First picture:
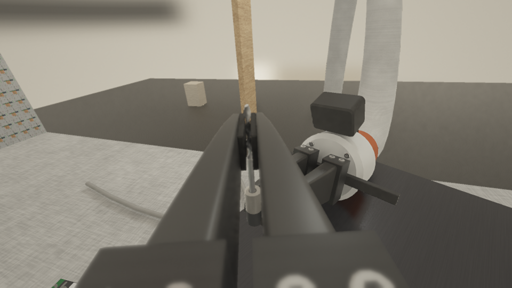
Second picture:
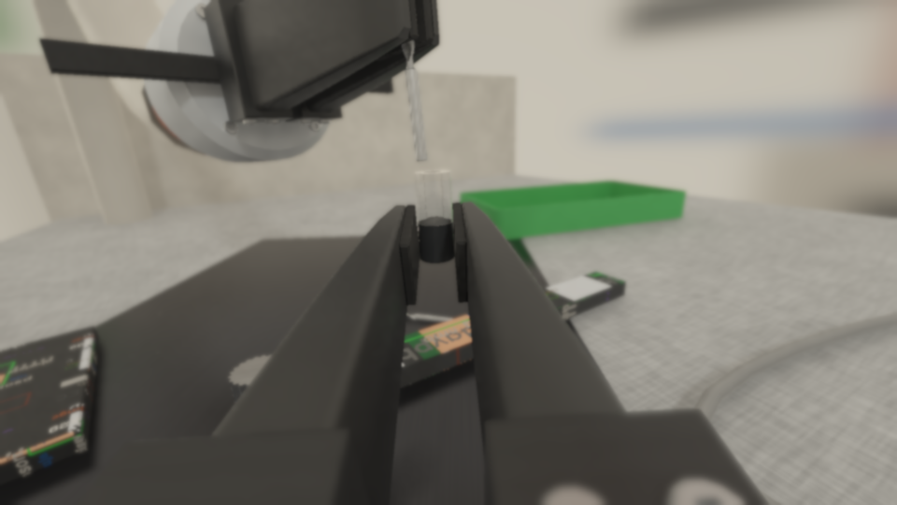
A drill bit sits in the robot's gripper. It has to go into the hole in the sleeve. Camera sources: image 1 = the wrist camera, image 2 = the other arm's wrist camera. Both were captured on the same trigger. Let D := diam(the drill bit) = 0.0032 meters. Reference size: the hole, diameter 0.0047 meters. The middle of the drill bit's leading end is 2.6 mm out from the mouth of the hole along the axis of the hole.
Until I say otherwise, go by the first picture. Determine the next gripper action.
Tilt the drill bit's back end 4 deg away from the camera, pivoting on its leading end. Move the drill bit 3.7 mm away from the camera. Then slide it straight in.
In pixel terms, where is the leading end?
(252, 191)
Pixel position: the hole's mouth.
(252, 190)
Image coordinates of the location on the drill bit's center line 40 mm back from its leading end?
(247, 126)
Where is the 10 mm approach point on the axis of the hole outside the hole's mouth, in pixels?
(251, 176)
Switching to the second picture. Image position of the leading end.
(422, 161)
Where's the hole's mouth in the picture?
(432, 171)
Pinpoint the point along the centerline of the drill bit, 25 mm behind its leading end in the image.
(409, 57)
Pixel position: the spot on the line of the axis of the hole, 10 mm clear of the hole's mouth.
(430, 131)
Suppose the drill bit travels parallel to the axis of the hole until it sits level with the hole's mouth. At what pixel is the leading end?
(422, 171)
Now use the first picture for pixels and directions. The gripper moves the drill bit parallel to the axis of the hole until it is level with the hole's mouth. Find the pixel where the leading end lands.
(252, 194)
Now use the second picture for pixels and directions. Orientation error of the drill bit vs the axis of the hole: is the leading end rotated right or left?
Right
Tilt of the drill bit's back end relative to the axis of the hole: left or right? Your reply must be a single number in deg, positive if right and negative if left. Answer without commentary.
-3
